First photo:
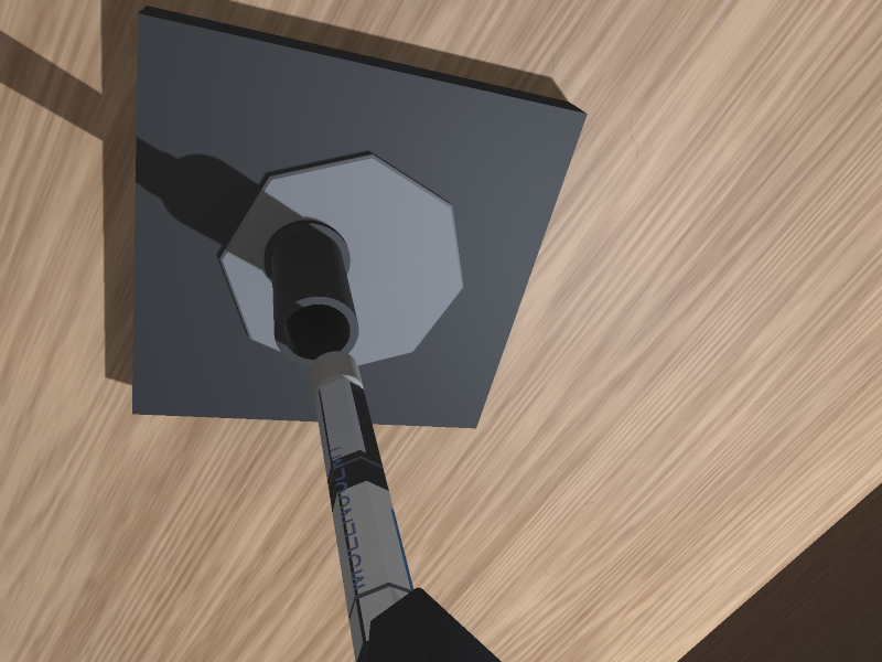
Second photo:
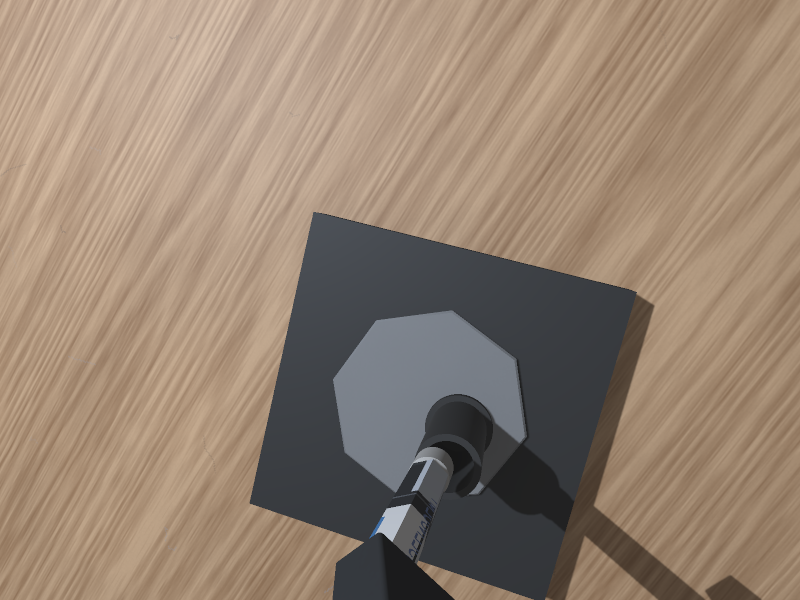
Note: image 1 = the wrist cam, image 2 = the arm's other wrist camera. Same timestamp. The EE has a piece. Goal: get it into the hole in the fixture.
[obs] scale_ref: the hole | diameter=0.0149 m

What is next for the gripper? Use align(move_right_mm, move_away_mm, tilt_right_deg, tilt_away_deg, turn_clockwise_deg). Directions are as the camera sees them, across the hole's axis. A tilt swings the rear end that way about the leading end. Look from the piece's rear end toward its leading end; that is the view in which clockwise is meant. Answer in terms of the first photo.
align(-2.4, -3.8, -2, -2, 0)
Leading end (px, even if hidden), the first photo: [333, 367]
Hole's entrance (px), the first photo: [317, 332]
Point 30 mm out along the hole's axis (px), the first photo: [328, 419]
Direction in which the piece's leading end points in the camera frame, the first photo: [-0.25, -0.56, 0.79]
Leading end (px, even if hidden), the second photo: [434, 465]
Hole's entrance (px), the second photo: [447, 467]
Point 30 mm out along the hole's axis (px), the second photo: [433, 515]
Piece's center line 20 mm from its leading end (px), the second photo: [420, 493]
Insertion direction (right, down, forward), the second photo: [0.19, -0.09, 0.98]
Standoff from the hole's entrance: 9.0 mm
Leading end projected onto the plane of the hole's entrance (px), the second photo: [438, 453]
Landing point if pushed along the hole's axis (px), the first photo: [329, 344]

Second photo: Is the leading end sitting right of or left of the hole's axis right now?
Left

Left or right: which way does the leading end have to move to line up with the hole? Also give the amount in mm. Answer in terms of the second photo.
3.5 mm right
